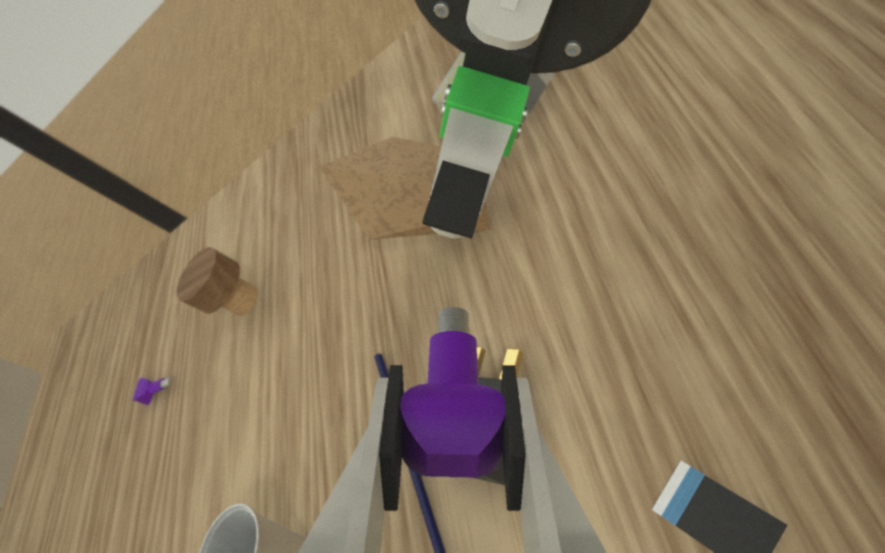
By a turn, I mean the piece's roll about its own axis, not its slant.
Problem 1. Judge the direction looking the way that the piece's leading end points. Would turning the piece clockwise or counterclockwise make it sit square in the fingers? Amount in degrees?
Counterclockwise, 2°

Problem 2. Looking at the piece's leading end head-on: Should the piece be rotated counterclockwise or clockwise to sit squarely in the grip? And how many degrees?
Clockwise, 2°
